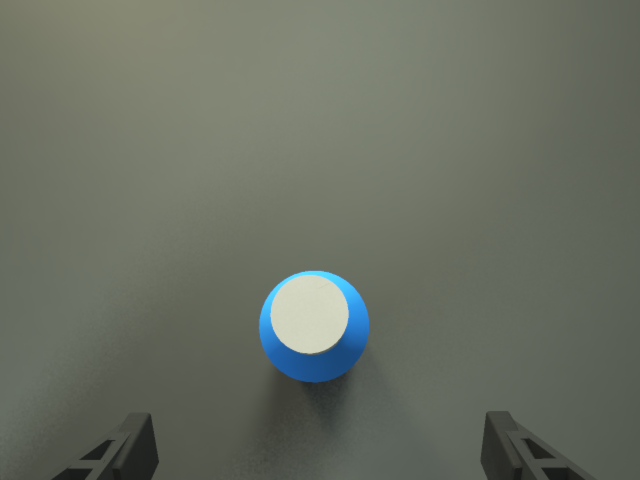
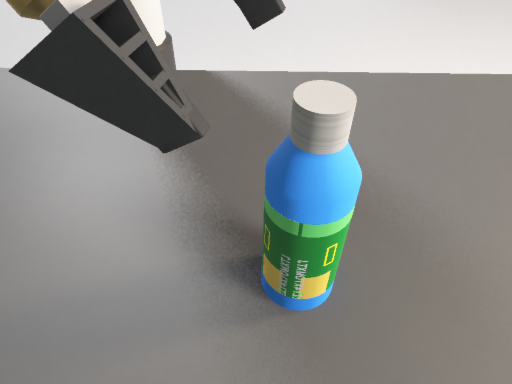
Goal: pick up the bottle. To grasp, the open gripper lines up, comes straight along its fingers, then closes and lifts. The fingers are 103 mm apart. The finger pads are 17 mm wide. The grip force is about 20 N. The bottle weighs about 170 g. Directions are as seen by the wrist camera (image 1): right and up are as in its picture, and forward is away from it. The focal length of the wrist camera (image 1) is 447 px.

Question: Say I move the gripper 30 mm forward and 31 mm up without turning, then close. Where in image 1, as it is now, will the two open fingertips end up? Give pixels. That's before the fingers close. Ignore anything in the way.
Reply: (185, 323) and (454, 320)

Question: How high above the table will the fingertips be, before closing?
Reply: 135 mm

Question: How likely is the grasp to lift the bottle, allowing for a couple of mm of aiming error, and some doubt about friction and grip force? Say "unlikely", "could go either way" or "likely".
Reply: likely

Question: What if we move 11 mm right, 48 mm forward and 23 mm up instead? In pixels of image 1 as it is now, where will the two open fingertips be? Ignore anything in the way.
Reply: (222, 333) and (466, 331)

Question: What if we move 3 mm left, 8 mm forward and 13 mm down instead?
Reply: (154, 466) and (463, 466)

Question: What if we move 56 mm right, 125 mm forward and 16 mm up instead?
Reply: (327, 318) and (500, 316)

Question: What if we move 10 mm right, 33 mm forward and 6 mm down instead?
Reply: (213, 416) and (478, 415)

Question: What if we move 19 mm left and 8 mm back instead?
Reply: (81, 449) and (426, 448)
